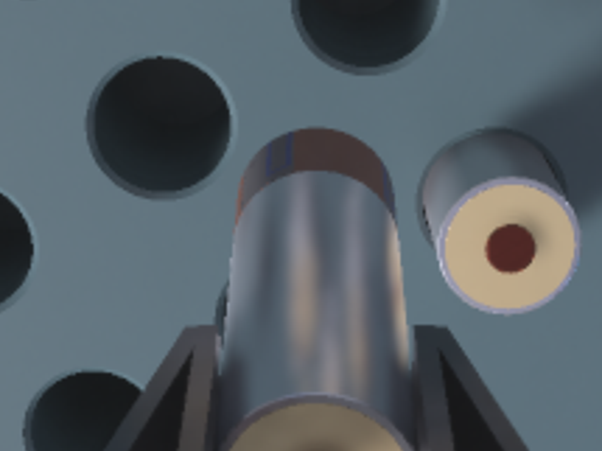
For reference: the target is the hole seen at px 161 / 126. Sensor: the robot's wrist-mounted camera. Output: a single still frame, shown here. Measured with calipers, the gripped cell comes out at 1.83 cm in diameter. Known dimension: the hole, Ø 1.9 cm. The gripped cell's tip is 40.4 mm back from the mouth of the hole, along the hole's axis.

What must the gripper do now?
Tilt the gripped cell's rear end 7.4° toward the top of the picture, pivoting on its tip. Move the gripped cell 20.3 mm to the left and 0.7 mm toward the bottom of the picture. Then push it straight in.
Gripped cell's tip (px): [315, 200]
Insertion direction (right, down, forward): [0.02, -0.34, 0.94]
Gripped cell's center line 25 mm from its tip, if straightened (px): [320, 262]
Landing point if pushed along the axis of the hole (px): [310, 122]
